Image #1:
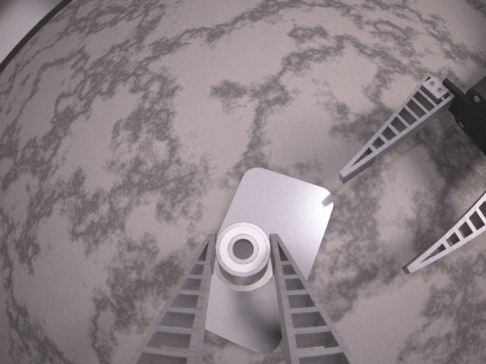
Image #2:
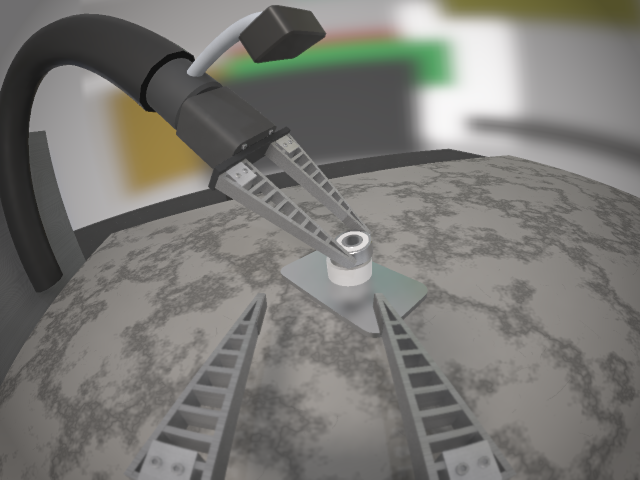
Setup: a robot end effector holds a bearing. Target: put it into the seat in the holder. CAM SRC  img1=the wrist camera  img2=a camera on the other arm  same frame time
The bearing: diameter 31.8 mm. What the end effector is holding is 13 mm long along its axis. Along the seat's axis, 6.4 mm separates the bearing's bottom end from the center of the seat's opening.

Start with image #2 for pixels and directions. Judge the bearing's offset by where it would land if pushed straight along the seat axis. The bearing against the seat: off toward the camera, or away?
toward the camera

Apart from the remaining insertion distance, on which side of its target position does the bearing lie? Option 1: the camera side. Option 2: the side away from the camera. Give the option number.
1
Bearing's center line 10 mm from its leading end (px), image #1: (243, 249)

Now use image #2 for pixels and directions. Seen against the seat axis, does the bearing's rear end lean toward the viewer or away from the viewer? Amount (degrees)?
9° toward

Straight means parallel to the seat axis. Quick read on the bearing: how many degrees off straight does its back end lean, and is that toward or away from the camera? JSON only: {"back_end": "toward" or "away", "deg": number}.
{"back_end": "toward", "deg": 9}
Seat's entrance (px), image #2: (348, 257)
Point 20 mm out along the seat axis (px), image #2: (347, 236)
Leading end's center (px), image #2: (354, 252)
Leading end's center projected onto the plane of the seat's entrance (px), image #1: (244, 251)
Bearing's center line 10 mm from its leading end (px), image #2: (352, 243)
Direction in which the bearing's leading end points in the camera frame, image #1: [0.00, 0.35, 0.94]
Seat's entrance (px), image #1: (242, 260)

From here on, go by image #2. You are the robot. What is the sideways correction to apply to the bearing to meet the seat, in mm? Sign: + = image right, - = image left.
-5 mm

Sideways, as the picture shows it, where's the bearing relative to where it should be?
Too far right
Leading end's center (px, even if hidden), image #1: (243, 251)
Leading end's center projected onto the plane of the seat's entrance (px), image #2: (354, 259)
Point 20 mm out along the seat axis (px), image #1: (236, 259)
